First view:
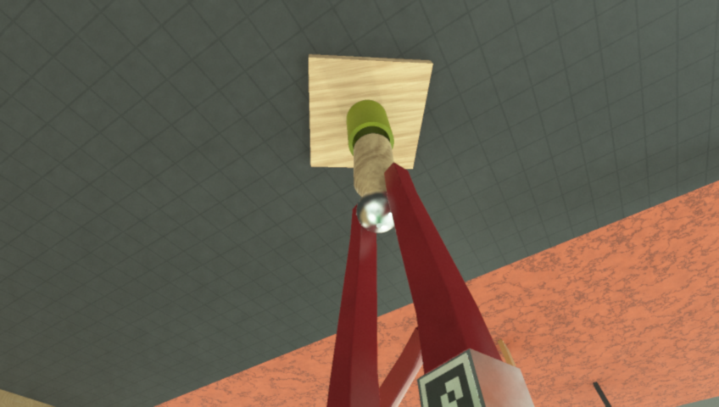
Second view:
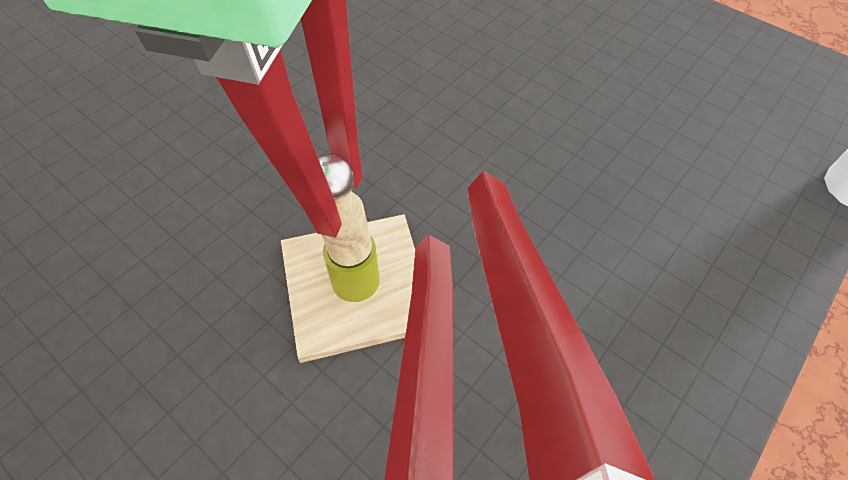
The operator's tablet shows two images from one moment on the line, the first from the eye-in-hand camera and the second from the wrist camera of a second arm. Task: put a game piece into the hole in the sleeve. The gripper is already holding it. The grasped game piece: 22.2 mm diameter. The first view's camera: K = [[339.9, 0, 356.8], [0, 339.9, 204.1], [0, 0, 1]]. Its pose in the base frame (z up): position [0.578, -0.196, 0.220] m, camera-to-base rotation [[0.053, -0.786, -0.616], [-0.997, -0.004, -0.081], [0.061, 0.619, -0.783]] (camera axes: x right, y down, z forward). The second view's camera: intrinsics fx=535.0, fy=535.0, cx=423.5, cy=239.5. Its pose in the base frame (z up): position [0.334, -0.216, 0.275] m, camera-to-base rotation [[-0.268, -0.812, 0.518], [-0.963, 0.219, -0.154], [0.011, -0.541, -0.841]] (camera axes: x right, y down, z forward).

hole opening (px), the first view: (371, 143)
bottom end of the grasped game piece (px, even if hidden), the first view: (372, 150)
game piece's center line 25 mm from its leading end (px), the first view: (374, 174)
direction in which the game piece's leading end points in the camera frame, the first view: [-0.01, -0.62, 0.78]
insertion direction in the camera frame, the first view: [-0.06, -0.62, 0.78]
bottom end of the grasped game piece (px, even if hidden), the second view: (349, 247)
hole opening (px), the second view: (349, 249)
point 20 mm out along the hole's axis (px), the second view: (344, 227)
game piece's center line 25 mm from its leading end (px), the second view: (341, 219)
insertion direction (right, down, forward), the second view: [-0.01, 0.54, 0.84]
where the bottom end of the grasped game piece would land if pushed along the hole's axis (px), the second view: (351, 252)
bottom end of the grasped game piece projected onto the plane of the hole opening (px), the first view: (371, 146)
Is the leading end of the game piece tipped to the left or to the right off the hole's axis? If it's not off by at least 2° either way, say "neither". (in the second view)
right
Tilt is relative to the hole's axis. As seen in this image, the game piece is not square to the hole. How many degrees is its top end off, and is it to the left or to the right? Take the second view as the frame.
3 degrees, to the left
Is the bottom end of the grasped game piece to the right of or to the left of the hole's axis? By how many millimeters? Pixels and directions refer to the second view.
0.5 mm right
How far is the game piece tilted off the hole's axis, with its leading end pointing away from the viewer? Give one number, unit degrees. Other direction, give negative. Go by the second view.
1
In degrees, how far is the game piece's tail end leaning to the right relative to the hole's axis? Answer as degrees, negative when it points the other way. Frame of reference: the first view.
-3
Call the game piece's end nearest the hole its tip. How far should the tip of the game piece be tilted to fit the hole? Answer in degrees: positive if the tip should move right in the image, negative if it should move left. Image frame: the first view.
-3°
